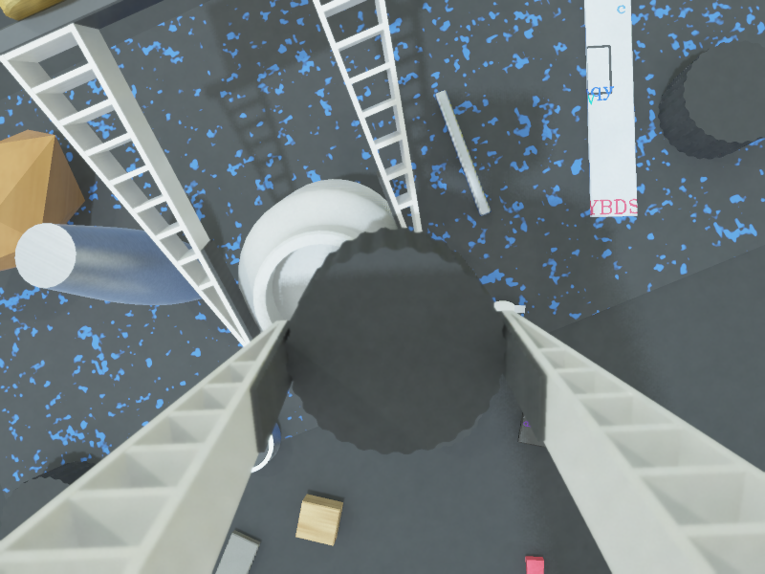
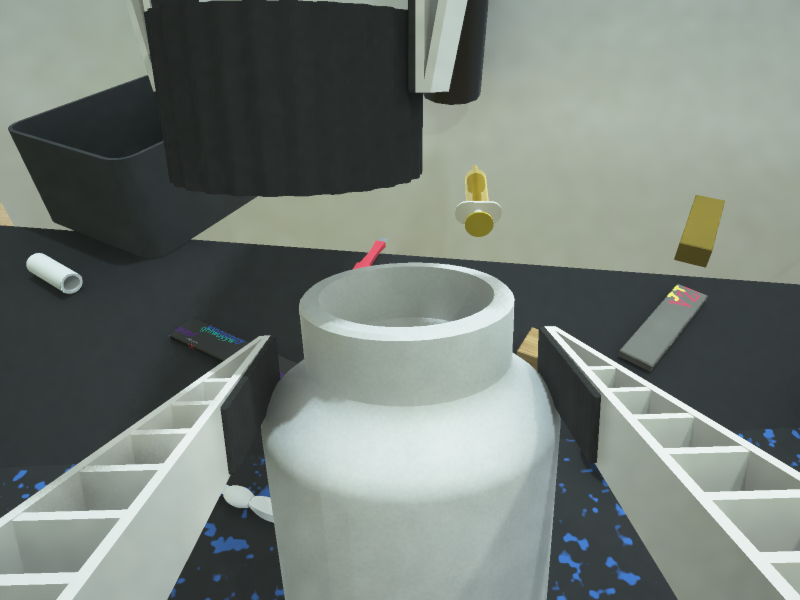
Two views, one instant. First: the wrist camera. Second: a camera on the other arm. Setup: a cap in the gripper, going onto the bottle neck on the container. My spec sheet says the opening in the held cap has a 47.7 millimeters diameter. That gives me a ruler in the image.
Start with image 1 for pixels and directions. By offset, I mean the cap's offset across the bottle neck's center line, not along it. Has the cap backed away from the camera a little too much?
No
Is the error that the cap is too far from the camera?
No
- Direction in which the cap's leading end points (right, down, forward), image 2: [0.00, 0.93, 0.37]
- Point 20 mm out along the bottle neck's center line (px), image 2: (403, 201)
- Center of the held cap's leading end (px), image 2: (300, 173)
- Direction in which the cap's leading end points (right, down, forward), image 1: [0.00, -0.26, 0.97]
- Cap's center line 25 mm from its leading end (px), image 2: (291, 45)
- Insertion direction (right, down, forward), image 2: [0.03, 0.94, 0.35]
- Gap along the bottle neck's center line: 25.7 mm
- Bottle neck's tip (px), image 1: (322, 300)
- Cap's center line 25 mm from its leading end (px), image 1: (395, 348)
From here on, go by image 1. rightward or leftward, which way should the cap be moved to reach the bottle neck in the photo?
leftward
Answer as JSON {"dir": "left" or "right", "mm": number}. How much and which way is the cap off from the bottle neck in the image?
{"dir": "right", "mm": 22.3}
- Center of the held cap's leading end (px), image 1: (393, 316)
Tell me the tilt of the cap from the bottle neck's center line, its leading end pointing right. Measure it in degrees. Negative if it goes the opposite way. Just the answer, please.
2
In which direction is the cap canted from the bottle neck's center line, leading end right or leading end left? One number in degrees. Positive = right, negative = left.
2
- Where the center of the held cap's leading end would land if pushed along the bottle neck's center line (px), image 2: (310, 286)
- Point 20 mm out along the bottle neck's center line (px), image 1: (317, 319)
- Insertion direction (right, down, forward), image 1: [-0.03, -0.26, 0.96]
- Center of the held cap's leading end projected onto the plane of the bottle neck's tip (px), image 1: (389, 292)
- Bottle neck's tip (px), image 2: (406, 292)
